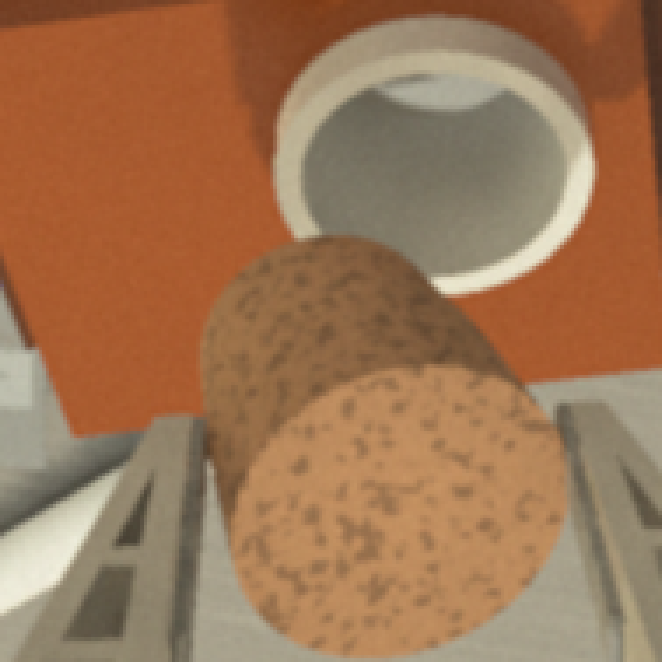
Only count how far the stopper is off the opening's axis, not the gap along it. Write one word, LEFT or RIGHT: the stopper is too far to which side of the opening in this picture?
LEFT

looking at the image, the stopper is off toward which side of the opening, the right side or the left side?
the left side

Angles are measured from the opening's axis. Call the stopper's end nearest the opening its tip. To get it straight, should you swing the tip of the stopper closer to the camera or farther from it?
closer

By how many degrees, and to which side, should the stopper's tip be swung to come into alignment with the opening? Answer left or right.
15 degrees, right
